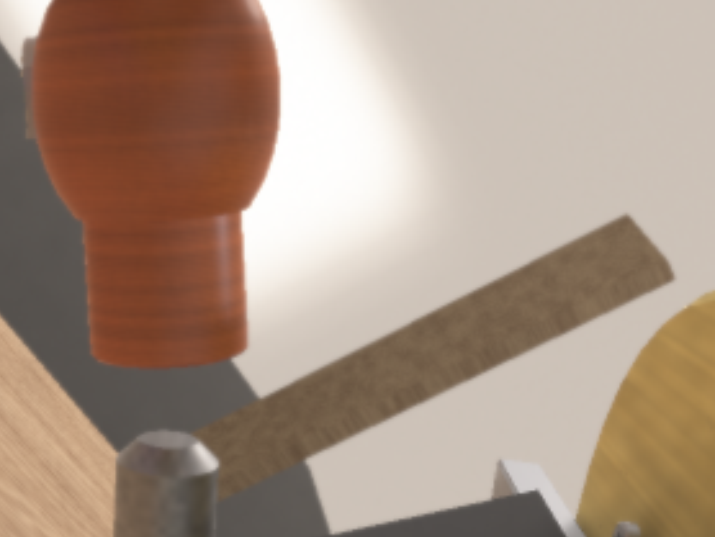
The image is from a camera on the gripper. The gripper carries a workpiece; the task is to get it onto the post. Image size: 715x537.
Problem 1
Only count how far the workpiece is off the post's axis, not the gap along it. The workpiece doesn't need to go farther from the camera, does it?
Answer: No, it doesn't.
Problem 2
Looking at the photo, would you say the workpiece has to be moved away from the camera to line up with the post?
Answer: No
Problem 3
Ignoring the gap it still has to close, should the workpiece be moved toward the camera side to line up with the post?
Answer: Yes
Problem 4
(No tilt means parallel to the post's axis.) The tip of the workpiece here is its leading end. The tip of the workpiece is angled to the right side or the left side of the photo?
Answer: It is angled to the right side.
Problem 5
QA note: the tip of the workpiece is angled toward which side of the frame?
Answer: Right
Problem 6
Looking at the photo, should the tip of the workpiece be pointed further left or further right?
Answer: It should be pointed further left.
